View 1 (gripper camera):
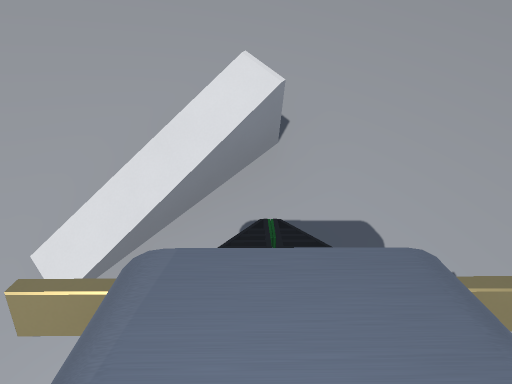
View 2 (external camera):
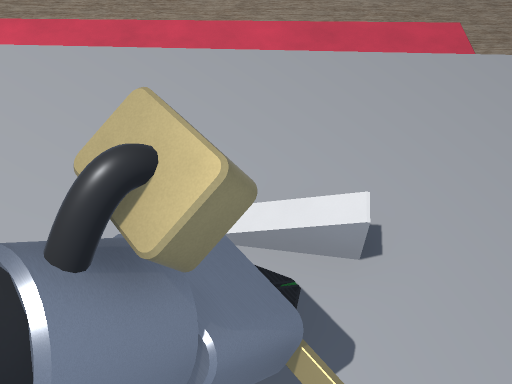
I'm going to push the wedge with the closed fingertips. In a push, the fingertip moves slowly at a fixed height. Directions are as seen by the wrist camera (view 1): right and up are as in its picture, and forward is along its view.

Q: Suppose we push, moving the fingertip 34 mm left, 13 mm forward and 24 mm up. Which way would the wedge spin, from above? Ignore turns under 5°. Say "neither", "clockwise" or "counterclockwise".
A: clockwise

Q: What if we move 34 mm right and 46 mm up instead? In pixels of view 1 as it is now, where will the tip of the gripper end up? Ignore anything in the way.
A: (361, 102)

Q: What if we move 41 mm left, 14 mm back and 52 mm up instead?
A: (150, 73)

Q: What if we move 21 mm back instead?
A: (272, 230)

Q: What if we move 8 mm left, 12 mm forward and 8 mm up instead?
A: (248, 201)
